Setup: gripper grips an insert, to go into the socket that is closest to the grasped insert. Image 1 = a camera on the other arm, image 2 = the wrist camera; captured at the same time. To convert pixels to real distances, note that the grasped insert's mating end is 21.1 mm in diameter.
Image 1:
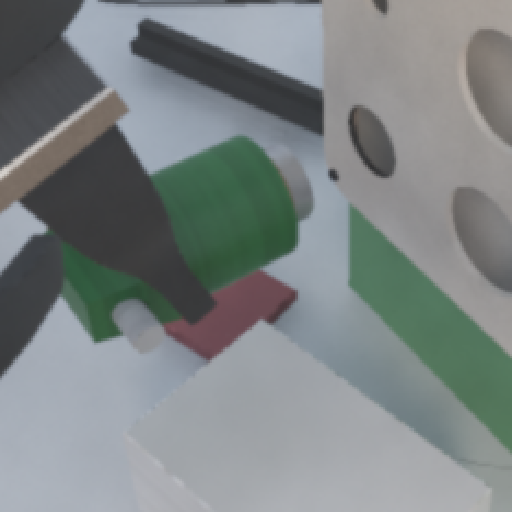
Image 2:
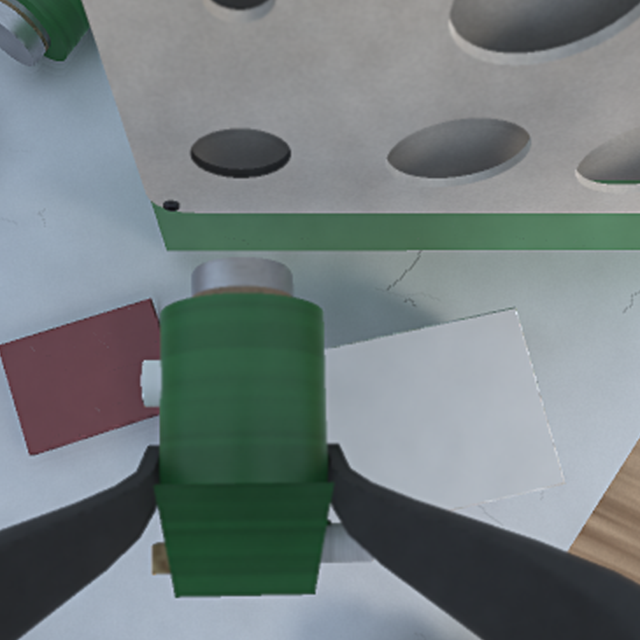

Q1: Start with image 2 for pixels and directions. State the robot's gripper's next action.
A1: It's lined up and straight, so push it straight in.
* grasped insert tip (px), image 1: [292, 180]
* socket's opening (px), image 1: [371, 142]
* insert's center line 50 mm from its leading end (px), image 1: [119, 263]
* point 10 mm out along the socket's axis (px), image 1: [341, 156]
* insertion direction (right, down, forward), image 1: [0.81, -0.39, 0.44]
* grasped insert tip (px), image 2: [242, 273]
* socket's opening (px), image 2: [240, 155]
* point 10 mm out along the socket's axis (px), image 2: [241, 199]
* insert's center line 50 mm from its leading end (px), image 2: [244, 517]
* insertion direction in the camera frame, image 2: [-0.02, -0.99, 0.13]
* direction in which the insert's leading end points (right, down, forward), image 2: [-0.02, -0.99, 0.13]
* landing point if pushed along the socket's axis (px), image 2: [240, 155]
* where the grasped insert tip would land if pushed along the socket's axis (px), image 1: [371, 142]
